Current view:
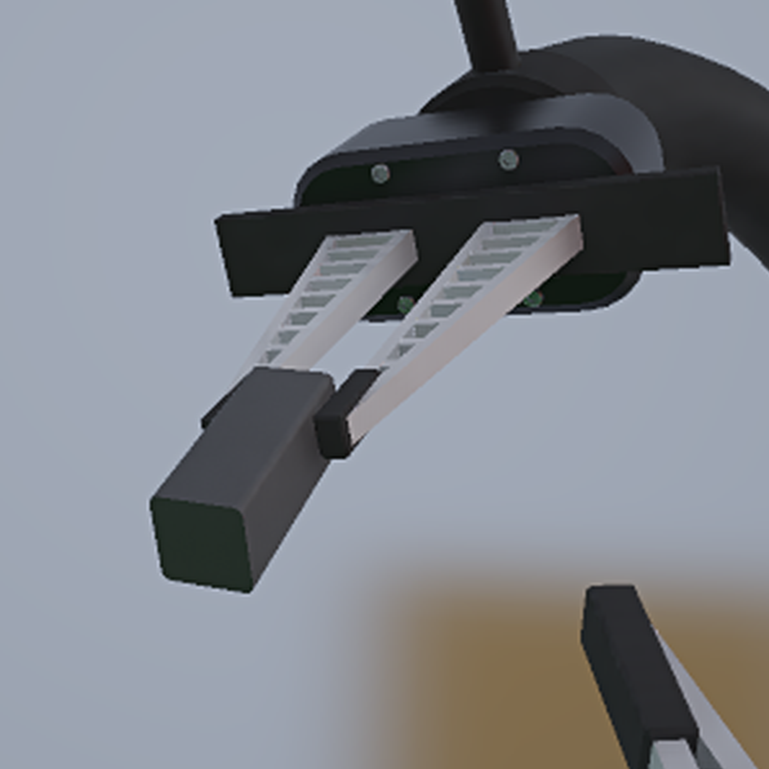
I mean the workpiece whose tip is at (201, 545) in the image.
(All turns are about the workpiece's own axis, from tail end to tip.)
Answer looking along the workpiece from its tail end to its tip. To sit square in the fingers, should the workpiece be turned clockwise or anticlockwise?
Clockwise

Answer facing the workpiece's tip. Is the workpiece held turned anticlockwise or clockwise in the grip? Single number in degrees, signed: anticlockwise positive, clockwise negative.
-8

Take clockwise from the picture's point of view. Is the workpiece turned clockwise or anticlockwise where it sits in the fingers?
Clockwise
